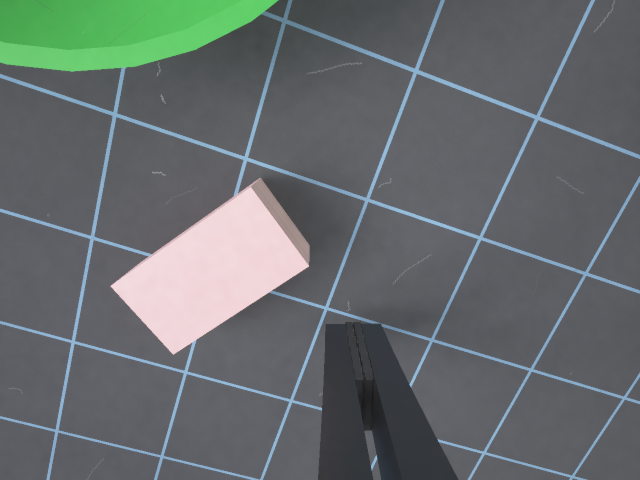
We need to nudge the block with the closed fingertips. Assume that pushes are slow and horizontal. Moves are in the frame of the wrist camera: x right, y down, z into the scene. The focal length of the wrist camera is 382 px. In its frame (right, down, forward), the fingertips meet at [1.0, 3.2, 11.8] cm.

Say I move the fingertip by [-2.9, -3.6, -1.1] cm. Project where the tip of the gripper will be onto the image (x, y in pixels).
[251, 227]

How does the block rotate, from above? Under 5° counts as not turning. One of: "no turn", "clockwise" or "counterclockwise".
counterclockwise

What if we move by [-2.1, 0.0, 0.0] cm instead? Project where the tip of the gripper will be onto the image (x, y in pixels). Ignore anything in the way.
[283, 343]

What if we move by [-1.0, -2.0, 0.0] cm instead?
[321, 279]

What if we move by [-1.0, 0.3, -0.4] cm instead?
[319, 357]
